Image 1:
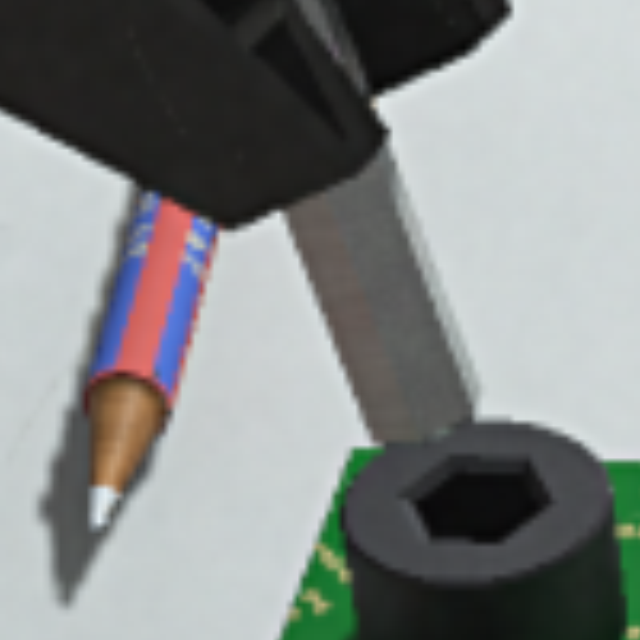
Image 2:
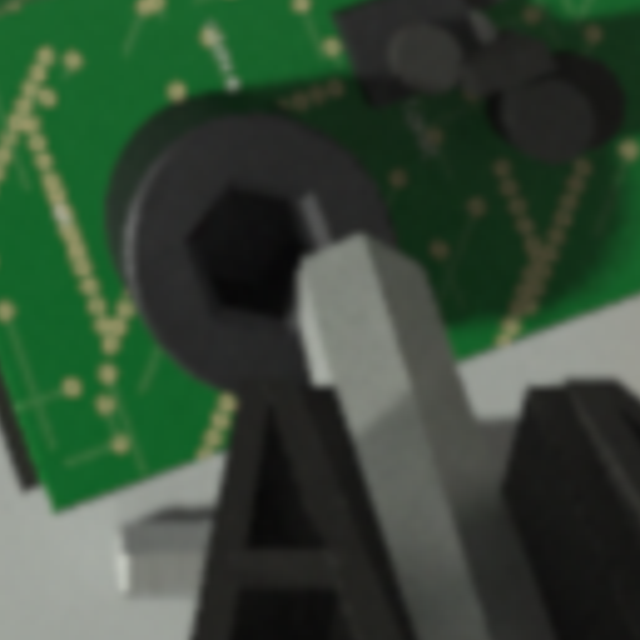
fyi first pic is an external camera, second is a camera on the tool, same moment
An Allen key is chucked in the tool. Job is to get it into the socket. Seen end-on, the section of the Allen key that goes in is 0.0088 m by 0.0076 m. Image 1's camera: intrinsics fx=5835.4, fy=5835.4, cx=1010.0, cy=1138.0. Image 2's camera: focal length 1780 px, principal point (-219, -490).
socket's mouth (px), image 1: (475, 498)
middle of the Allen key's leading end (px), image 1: (430, 423)
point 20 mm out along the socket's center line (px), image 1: (442, 263)
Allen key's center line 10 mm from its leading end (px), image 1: (379, 292)
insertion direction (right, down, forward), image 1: [0.05, 0.72, 0.69]
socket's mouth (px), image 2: (263, 257)
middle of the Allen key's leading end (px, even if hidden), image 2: (359, 289)
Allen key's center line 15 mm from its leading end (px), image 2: (405, 447)
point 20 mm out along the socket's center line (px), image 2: (337, 338)
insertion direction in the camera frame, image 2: [0.04, 0.17, 0.99]
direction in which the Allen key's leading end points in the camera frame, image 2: [0.14, -0.18, 0.97]
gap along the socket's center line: 9 mm
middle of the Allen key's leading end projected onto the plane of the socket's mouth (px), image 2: (322, 254)
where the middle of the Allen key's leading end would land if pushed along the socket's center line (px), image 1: (446, 532)
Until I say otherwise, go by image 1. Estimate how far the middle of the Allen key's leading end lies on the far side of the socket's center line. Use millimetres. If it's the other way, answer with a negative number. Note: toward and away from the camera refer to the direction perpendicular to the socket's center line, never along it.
-3
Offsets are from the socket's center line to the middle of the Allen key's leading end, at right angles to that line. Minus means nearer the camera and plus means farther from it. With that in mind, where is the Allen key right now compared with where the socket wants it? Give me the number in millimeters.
-3 mm
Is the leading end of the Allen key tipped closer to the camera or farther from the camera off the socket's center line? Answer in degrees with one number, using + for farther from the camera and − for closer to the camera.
-17
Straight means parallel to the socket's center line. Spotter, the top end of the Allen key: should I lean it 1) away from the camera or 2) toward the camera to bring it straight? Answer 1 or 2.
2
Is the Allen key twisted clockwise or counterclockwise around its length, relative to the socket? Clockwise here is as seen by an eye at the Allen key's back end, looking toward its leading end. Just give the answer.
clockwise
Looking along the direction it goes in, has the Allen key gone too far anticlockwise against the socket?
No
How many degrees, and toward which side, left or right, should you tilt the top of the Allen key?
12 degrees, right
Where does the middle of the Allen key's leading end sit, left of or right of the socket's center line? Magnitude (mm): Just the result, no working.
2 mm left
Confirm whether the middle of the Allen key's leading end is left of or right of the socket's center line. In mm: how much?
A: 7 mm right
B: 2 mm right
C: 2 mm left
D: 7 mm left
C
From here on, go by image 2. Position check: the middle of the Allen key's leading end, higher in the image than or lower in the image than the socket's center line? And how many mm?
0 mm
